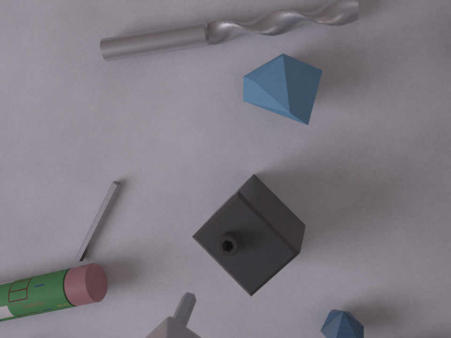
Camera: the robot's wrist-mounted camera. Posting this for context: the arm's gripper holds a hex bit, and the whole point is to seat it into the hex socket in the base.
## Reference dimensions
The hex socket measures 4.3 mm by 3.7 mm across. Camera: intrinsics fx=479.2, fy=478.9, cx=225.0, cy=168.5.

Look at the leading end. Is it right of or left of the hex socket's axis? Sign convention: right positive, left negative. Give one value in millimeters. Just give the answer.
-0.6
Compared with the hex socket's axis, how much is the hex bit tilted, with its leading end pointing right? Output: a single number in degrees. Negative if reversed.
-5
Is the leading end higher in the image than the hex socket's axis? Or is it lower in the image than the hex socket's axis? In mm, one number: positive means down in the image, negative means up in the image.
-0.6
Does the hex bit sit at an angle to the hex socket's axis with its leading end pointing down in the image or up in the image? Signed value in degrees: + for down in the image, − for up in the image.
-4
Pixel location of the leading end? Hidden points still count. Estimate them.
(189, 298)
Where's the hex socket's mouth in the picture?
(227, 246)
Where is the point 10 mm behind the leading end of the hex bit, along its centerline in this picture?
(180, 320)
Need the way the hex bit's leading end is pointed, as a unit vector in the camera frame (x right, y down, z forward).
[0.14, -0.24, 0.96]
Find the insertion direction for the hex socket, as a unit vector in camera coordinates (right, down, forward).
[0.22, -0.17, 0.96]
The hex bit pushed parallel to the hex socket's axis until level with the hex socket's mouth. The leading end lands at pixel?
(225, 244)
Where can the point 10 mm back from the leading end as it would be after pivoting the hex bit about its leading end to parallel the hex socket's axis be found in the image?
(176, 317)
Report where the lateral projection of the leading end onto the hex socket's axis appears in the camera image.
(191, 300)
